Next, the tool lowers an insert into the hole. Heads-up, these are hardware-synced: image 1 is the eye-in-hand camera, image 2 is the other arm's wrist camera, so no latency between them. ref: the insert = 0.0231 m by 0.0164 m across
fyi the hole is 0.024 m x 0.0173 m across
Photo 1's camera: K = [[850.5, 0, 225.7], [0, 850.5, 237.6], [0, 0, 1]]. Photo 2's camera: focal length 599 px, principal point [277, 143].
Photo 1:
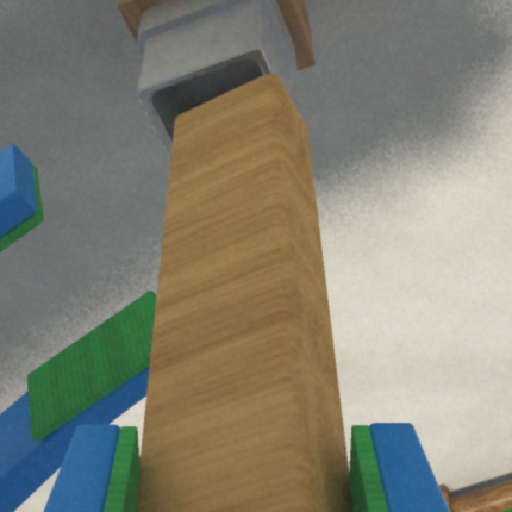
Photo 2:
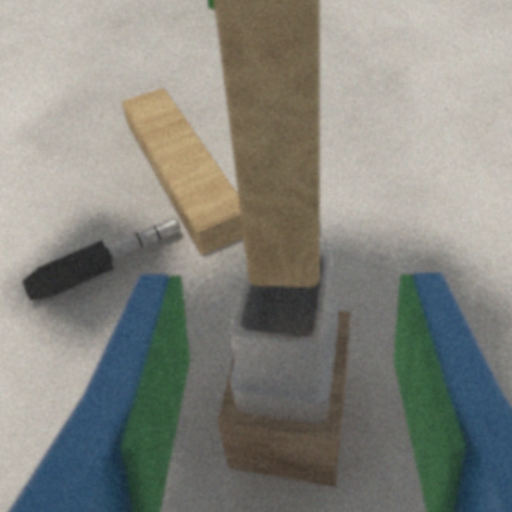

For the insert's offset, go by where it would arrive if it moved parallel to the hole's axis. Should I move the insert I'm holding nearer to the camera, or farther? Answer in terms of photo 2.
I should move it nearer.

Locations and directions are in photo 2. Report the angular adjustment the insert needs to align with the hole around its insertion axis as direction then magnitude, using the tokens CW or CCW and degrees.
CW 6

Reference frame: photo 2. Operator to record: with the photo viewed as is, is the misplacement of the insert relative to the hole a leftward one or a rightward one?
Rightward

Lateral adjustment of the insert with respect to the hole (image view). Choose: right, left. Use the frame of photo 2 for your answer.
Left
